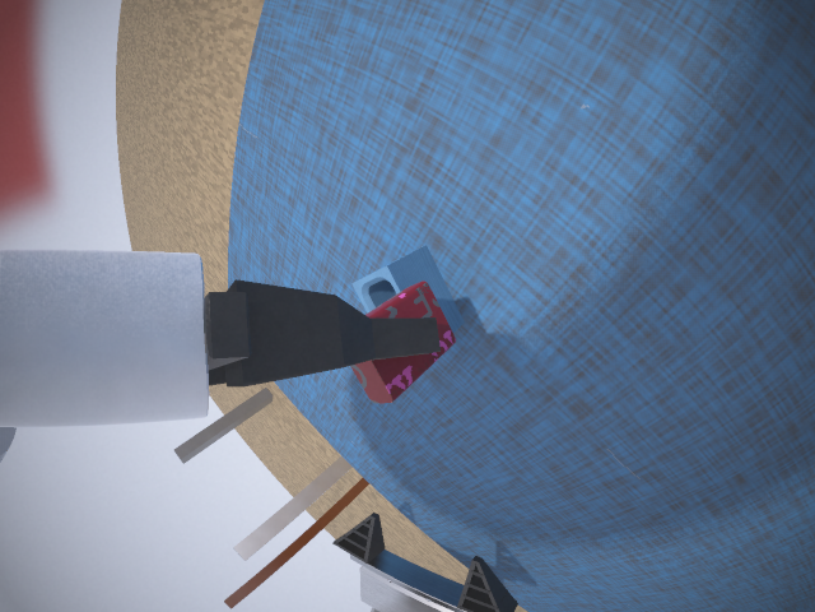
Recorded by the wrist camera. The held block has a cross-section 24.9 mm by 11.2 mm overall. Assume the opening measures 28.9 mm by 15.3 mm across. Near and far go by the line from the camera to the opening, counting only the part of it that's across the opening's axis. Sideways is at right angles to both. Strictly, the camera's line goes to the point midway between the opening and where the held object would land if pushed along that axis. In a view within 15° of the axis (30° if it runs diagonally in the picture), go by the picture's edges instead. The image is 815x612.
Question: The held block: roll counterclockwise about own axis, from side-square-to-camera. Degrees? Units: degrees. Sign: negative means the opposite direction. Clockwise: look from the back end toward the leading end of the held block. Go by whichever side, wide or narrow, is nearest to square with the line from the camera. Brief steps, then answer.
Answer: Across its leading end, its midline runs from [415, 283] to [446, 345]
Square to the camera, that would run from [409, 287] to [452, 342]
So it's rolled about 16° clockwise
Final answer: -16
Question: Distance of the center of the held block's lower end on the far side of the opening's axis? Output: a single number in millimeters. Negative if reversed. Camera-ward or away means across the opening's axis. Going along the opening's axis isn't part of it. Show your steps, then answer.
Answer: Leading end at [431, 315], opening at [390, 317]
Gap along the axis ≈ 1.1 mm
Pushed straight in, it lands at [432, 313]
Its miss has a component of 36.3 px closer to the camera
Scale that way ≈ 1.8 px/mm
Offset = 36.3 / 1.8 = 20.2 mm
Final answer: -20.2
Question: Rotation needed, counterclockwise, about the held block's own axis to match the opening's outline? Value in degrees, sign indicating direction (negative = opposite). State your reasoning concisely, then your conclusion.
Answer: Across its leading end, its midline runs from [415, 283] to [446, 345]
Matched to the opening, that would run from [415, 283] to [446, 345]
So it's rolled about 0°
Final answer: 0
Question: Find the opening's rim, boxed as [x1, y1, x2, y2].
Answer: [362, 279, 419, 350]
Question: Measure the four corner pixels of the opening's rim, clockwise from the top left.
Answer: [362, 289], [385, 279], [419, 345], [394, 350]
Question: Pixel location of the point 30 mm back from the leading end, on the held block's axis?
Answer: [376, 358]
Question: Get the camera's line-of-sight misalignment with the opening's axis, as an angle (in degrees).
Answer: 50 degrees
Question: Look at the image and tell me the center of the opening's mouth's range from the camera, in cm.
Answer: 14.4 cm
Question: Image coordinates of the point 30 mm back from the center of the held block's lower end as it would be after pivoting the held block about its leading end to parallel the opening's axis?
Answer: [376, 358]
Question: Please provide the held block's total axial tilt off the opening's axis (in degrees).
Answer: 0 degrees
